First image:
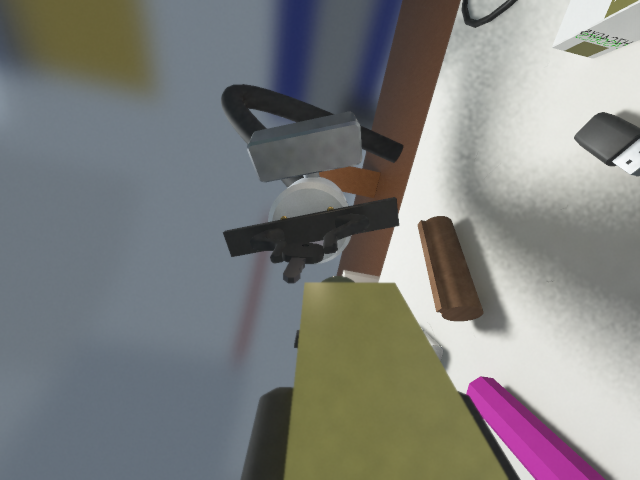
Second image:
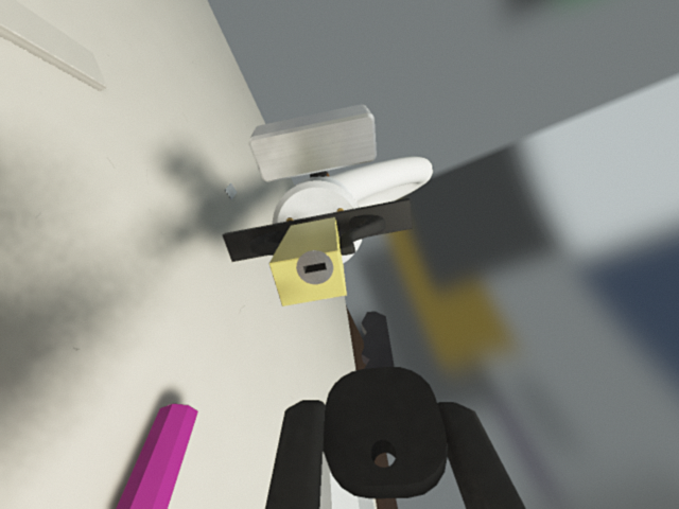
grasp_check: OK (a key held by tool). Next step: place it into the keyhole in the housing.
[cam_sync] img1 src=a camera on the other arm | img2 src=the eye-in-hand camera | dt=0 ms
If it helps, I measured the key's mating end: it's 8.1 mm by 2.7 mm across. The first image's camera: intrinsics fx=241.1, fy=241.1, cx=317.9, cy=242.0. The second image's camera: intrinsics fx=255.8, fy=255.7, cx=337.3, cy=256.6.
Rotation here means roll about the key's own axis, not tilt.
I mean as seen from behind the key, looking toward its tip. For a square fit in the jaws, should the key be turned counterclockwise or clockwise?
clockwise
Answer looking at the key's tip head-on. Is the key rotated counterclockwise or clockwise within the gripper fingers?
clockwise
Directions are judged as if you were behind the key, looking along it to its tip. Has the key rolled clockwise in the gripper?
no
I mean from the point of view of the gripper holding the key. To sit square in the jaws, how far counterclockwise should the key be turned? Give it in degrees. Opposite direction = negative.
-13
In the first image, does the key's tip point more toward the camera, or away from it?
toward
